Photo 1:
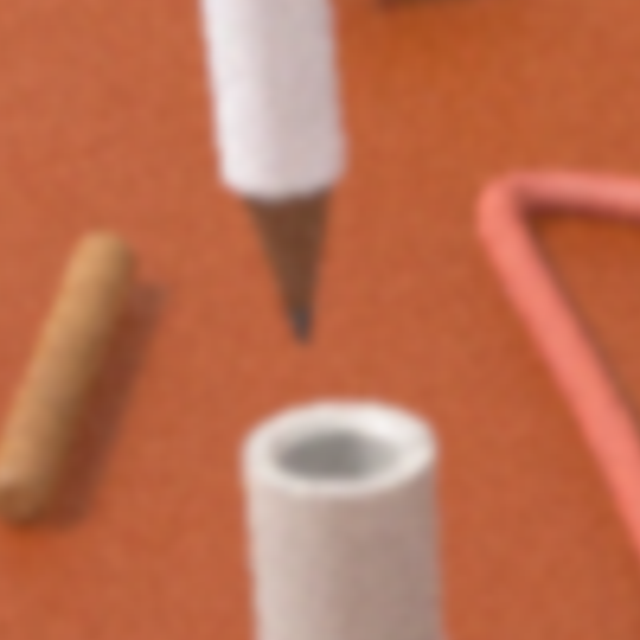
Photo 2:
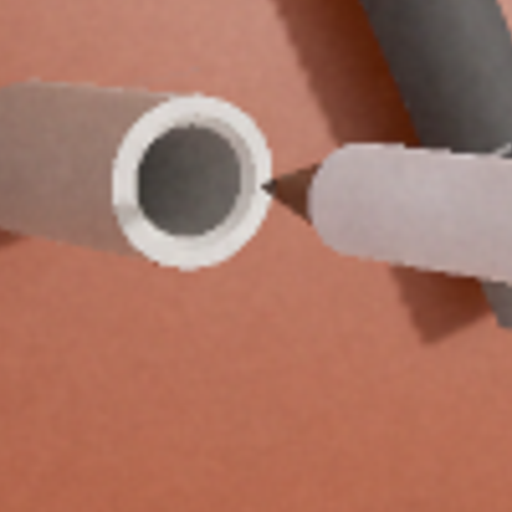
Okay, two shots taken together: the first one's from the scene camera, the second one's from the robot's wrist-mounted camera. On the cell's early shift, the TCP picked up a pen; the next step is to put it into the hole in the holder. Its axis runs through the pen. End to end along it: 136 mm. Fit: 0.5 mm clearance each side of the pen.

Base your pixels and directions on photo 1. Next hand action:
Swing the pen's rear end 2.2 deg right, pivoting on its leading end. Shift the pen 0.0025 m right and 0.0006 m to the near side. Then push it straight in.
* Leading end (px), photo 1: [303, 344]
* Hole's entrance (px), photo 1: [339, 448]
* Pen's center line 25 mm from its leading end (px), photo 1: [273, 66]
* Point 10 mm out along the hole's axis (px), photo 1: [333, 343]
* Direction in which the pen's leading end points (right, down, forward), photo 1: [0.06, 0.84, 0.54]
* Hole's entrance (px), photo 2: [193, 181]
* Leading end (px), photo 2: [266, 186]
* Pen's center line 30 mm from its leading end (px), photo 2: [448, 211]
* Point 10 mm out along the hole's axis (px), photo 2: [242, 189]
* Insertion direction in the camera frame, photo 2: [-0.63, 0.00, 0.77]
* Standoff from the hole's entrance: 0.0097 m
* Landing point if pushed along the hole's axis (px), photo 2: [219, 179]
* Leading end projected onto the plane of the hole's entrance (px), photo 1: [310, 446]
